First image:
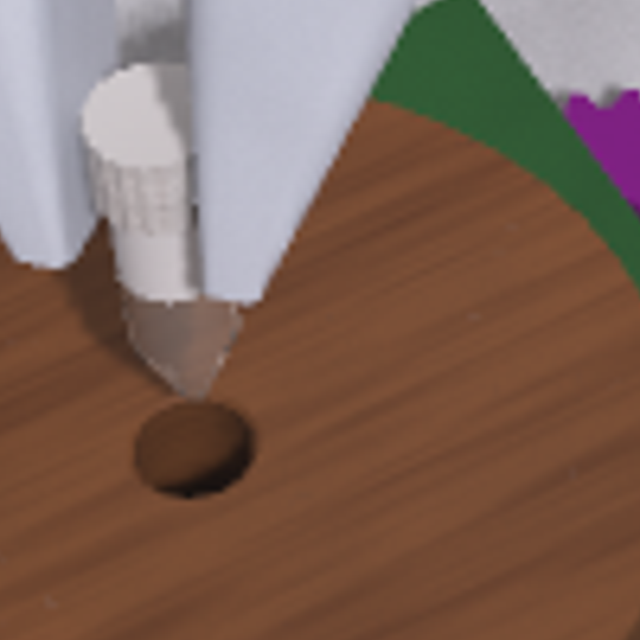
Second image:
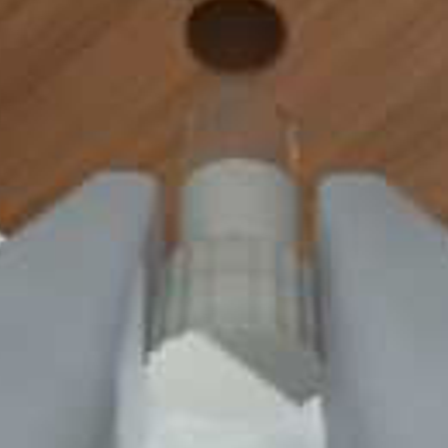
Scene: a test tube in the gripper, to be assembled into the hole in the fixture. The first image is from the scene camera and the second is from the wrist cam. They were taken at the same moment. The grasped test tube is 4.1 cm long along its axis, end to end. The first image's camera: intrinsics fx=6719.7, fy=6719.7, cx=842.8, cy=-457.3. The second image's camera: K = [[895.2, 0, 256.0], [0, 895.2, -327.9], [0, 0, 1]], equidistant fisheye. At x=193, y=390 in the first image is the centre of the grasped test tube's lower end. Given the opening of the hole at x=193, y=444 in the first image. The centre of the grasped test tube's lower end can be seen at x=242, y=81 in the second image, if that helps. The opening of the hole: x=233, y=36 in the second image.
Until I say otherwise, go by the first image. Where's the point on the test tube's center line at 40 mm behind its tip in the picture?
x=152, y=124
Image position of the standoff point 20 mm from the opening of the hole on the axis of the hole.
x=175, y=323
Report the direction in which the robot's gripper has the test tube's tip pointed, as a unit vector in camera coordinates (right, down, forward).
[0.03, 0.73, 0.68]
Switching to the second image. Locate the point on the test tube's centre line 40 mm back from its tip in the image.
x=235, y=365
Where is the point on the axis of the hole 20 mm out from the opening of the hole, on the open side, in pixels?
x=234, y=143
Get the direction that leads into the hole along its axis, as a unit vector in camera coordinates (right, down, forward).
[-0.02, -0.21, 0.98]
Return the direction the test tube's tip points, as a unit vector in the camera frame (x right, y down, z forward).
[0.00, -0.17, 0.99]
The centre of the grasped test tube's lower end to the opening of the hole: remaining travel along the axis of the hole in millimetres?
9.2 mm
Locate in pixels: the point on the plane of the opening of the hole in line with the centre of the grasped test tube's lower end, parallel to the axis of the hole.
x=241, y=35
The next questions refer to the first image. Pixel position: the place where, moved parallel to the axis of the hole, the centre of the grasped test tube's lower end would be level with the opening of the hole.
x=201, y=446
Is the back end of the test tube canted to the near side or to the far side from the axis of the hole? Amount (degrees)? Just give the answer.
Far side, 2°
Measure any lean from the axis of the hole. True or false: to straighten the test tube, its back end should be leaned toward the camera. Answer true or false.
true
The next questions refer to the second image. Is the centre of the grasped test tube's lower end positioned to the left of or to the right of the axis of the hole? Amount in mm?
Right, 0.9 mm
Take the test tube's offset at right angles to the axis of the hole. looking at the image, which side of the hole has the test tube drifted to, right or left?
right
